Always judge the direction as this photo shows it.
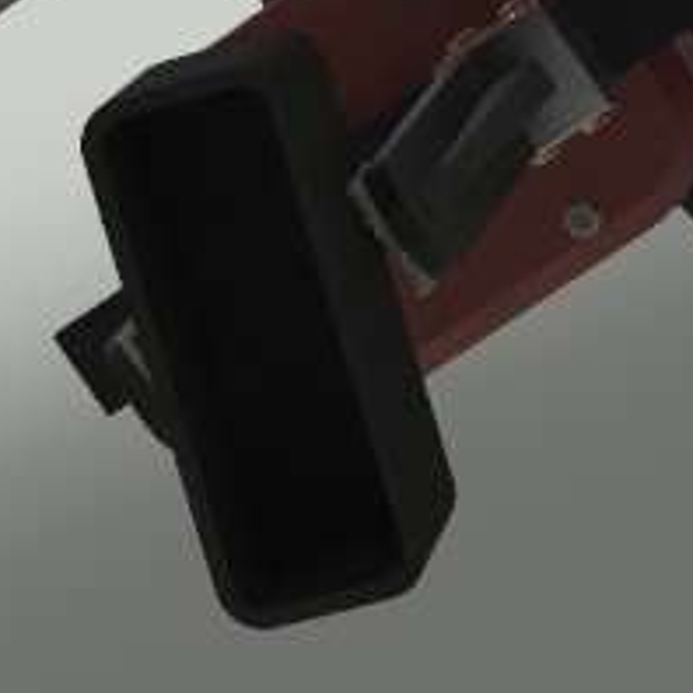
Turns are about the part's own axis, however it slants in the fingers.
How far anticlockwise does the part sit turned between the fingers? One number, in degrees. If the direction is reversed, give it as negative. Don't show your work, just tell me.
-18.4
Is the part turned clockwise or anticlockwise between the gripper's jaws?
Clockwise
